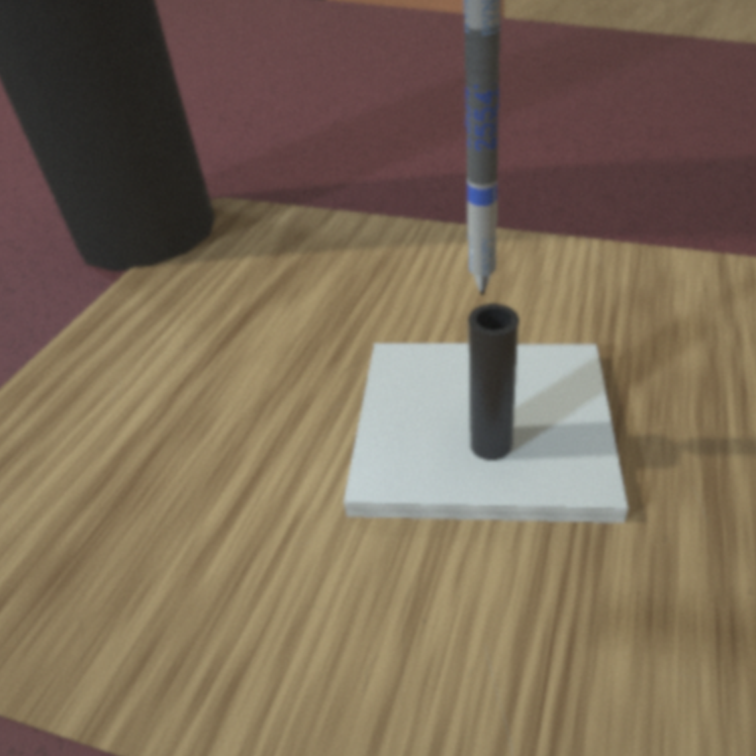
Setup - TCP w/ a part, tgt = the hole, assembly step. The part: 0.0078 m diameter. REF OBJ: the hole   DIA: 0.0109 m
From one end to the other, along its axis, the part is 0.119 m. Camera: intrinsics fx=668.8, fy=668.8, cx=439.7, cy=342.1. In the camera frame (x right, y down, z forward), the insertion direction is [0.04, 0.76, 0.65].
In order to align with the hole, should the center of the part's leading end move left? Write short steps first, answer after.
Lower end at (482, 294), hole at (493, 318)
Gap along the axis ≈ 7.9 mm
Pushed straight in, it lands at (482, 315)
Its miss has a component of 11.3 px left
Scale that way ≈ 3.27 px/mm
Offset = 11.3 / 3.27 = 3.5 mm
So: No

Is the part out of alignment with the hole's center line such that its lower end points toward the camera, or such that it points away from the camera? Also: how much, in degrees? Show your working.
If it were straight, the part would be seen about 53° from end-on
It's seen about 50° from end-on
Its top leans 53 - 50 = 3° toward the camera, so its lower end points away from the camera
So: Away, 3°

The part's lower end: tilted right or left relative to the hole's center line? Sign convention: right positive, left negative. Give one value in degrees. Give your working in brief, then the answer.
Lower end at (482, 294)
50 mm back along its center line: (482, 140)
If it were straight, that would be at (483, 134)
The difference has a component of 0.6 px left
At about 4.01 px/mm, that's 0.6 / 4.01 = 0.1 mm
Its top leans asin(0.1 / 50) = 0° that way
So: 0

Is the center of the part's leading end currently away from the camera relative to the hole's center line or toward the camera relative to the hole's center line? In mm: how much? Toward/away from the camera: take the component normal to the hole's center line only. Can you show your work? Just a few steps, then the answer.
Lower end at (482, 294), hole at (493, 318)
Gap along the axis ≈ 7.9 mm
Pushed straight in, it lands at (482, 315)
Its miss has a component of 3.2 px away from the camera
Scale that way ≈ 2.03 px/mm
Offset = 3.2 / 2.03 = 1.6 mm
So: Away, 1.6 mm

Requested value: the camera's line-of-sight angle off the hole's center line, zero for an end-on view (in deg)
51°
